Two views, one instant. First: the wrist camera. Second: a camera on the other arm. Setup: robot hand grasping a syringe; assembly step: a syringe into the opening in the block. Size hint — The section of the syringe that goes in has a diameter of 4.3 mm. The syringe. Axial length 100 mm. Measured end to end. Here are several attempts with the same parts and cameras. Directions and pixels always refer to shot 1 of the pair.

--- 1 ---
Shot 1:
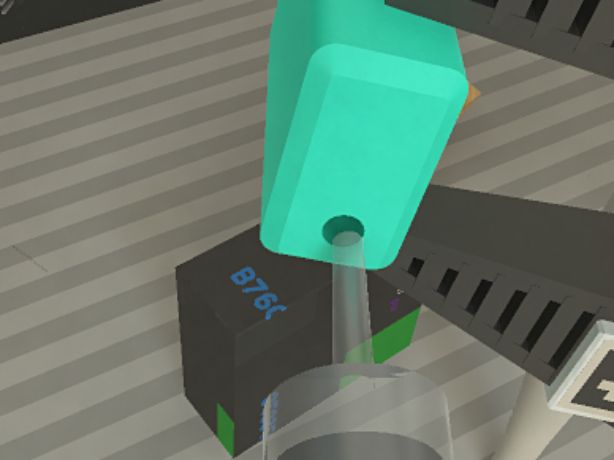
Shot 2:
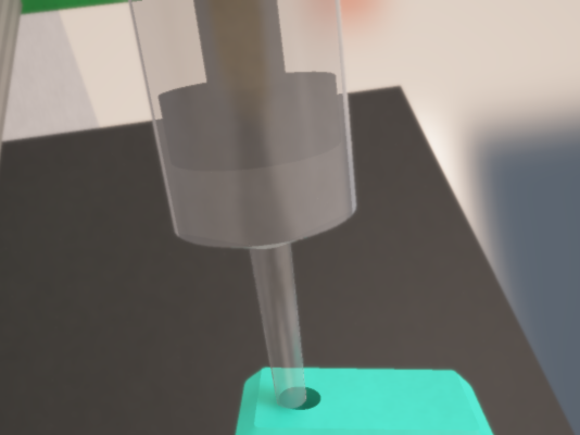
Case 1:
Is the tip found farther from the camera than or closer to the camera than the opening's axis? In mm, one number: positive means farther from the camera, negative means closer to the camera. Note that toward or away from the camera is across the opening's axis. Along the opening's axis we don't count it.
1.2

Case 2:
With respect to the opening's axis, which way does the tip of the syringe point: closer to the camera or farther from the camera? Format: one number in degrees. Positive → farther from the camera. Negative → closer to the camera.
-7

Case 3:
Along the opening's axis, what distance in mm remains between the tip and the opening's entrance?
0.4 mm

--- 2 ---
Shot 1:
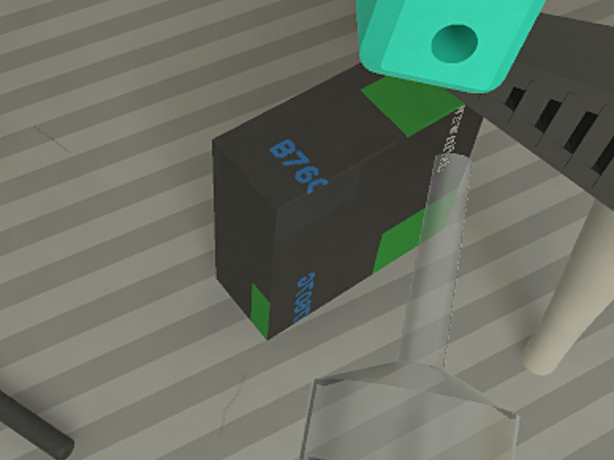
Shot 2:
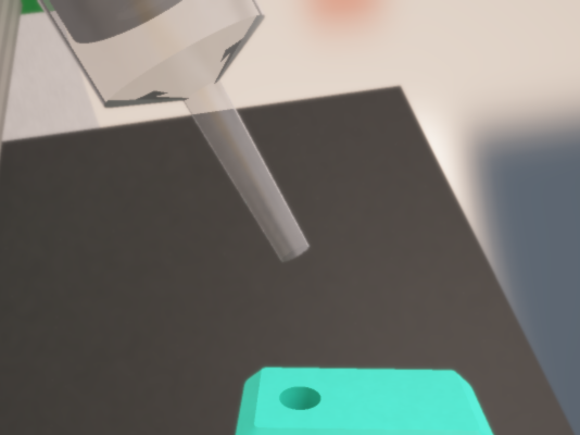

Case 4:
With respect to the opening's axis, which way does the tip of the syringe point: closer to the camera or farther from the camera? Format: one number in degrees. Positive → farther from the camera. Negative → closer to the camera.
-25

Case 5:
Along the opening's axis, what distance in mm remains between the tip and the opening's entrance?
17.2 mm

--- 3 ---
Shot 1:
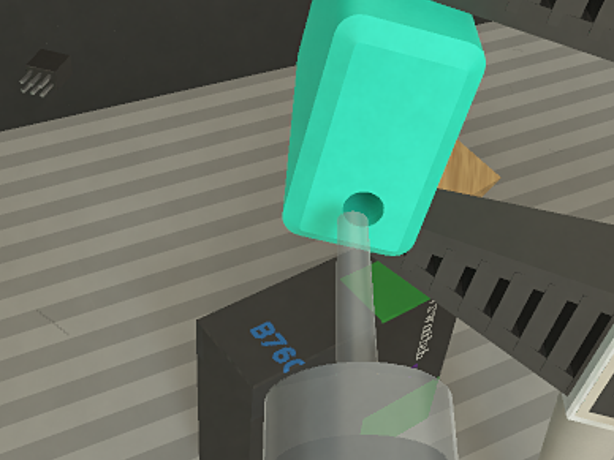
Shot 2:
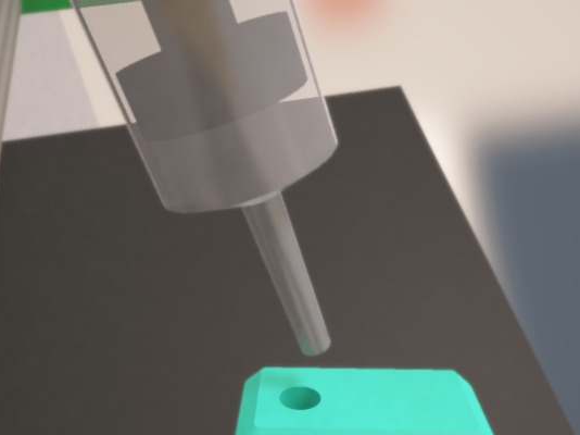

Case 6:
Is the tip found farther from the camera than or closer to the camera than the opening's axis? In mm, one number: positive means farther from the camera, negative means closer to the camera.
-2.3

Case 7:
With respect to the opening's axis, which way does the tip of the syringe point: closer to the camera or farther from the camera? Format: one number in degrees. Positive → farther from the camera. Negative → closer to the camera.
-20

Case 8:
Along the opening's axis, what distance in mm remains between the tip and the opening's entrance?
5.8 mm
